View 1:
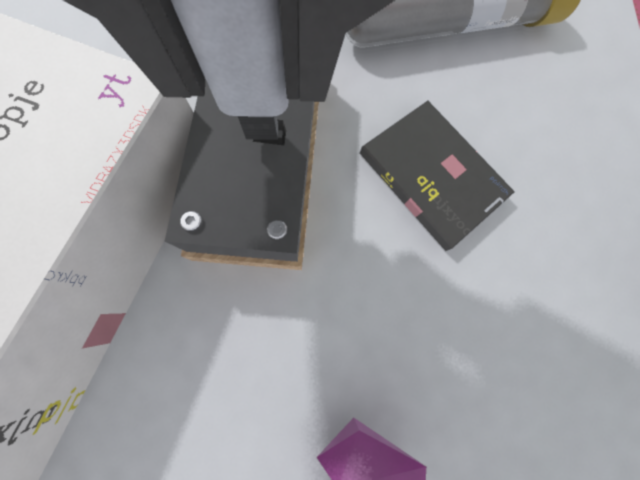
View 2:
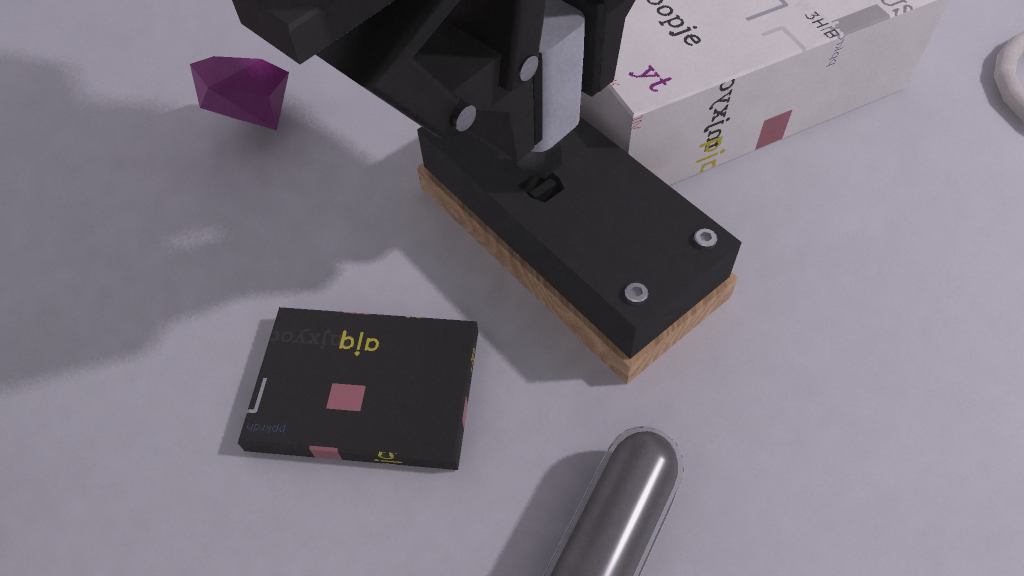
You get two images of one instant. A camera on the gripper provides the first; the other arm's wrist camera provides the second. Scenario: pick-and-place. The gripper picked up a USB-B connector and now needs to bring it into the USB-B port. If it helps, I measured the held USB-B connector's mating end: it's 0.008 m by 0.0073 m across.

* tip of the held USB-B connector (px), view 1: [262, 127]
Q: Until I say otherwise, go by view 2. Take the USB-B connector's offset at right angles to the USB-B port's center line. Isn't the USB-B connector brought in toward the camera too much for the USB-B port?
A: No
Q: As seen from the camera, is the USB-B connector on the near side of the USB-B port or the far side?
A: far
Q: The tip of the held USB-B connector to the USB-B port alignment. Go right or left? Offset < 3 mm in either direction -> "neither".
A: neither
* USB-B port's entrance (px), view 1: [270, 131]
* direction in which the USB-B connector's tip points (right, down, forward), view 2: [0.02, 0.55, 0.84]
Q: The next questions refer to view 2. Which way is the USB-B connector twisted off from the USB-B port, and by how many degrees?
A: Counterclockwise, 7.2°
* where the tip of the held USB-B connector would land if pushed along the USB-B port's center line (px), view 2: [541, 177]
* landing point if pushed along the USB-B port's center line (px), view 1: [264, 137]
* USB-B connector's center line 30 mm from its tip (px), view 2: [541, 58]
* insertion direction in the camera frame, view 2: [0.04, 0.54, 0.84]
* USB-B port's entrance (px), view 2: [543, 185]
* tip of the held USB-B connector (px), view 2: [540, 164]
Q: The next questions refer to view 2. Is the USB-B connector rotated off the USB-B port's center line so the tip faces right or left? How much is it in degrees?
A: left, 0.7°
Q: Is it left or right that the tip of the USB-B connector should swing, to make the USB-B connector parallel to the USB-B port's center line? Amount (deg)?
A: right, 0.7°
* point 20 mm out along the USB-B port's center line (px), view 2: [542, 122]
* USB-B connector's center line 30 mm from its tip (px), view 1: [232, 9]
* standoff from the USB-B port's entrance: 4.4 mm
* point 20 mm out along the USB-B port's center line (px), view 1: [259, 73]
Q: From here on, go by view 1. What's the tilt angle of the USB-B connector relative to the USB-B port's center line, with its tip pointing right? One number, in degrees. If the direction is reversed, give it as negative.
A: 0.8
